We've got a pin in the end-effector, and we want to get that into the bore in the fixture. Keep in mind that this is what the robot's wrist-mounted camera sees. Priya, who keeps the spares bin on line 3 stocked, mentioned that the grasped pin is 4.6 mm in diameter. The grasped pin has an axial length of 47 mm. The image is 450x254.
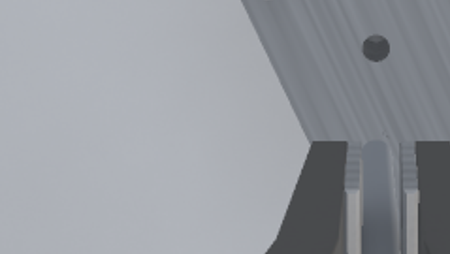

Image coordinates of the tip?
(376,154)
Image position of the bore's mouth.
(376,48)
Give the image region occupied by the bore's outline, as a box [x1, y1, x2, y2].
[362, 34, 390, 61]
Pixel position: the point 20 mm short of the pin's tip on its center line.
(379,210)
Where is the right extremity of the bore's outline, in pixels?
(390,48)
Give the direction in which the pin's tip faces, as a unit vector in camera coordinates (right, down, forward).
[-0.02, -0.19, 0.98]
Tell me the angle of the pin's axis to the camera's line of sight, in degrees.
21°
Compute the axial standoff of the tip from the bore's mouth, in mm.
37.0 mm
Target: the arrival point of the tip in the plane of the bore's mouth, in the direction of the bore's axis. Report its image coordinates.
(375,80)
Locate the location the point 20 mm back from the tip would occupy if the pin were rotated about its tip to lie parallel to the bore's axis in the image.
(376,210)
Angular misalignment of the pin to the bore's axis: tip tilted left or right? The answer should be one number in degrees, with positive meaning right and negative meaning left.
-1
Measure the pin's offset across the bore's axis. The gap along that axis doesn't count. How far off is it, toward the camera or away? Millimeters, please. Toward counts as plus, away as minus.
-5.9 mm
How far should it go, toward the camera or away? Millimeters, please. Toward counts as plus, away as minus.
+5.9 mm
